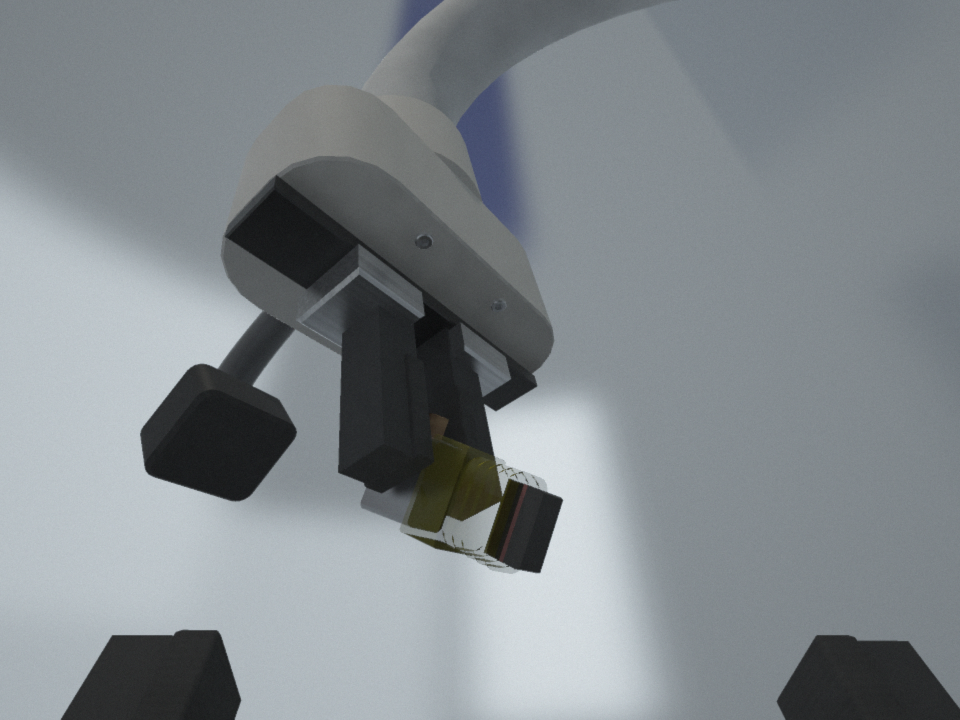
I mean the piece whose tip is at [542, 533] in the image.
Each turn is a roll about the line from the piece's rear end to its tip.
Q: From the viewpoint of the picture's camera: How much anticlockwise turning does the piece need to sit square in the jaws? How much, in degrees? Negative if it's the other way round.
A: -5

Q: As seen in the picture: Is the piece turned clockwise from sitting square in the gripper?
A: No
